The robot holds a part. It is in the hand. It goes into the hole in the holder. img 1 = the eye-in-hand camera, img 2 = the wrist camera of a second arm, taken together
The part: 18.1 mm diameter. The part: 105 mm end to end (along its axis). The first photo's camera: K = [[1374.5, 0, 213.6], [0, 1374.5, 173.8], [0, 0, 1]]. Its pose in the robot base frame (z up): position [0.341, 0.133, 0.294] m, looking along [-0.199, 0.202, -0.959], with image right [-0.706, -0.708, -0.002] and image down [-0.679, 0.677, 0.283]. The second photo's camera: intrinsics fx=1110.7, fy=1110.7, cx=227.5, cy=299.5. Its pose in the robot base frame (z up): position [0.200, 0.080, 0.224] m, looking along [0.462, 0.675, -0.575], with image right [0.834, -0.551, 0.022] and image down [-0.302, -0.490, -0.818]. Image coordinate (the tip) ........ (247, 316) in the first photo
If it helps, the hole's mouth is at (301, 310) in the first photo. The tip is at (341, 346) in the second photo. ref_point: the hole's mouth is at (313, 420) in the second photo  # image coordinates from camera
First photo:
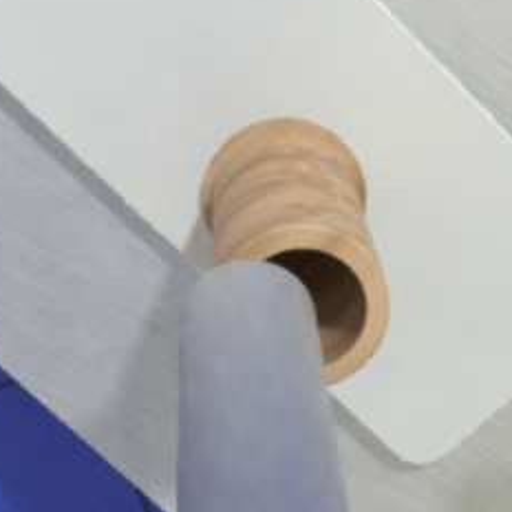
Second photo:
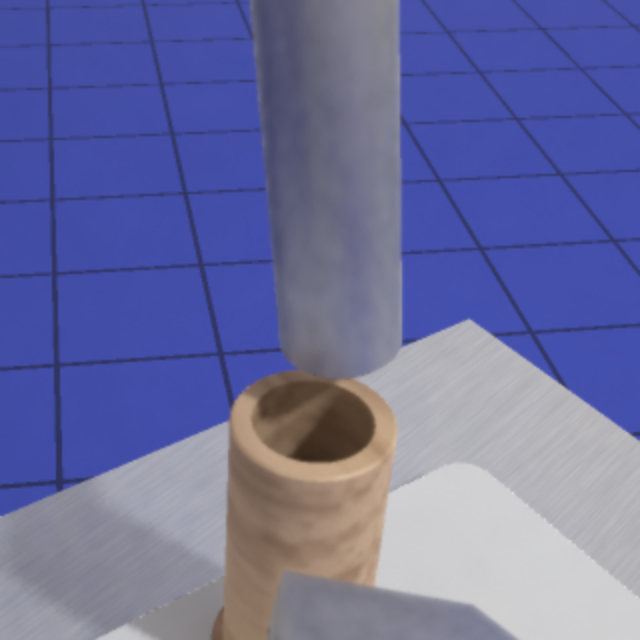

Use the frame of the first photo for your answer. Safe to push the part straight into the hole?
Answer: No. Tilt the part's back end 7° nearer to the camera, pivoting on its tip. Move the part 7.5 mm to the right and 3.4 mm further from the camera. Then guide it straight in.
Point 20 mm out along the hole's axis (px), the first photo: (310, 370)
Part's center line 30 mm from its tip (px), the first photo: (257, 446)
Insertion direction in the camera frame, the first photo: [0.00, -0.28, 0.96]
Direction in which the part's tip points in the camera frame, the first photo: [-0.02, -0.39, 0.92]
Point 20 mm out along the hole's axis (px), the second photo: (322, 310)
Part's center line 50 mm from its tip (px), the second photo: (325, 24)
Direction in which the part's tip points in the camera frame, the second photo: [0.10, 0.82, 0.57]
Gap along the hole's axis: 8.4 mm
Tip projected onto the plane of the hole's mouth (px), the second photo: (336, 389)
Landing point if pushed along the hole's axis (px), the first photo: (245, 293)
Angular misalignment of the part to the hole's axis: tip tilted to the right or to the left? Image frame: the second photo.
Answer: Right
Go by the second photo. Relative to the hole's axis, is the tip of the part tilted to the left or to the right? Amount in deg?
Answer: Right, 7°
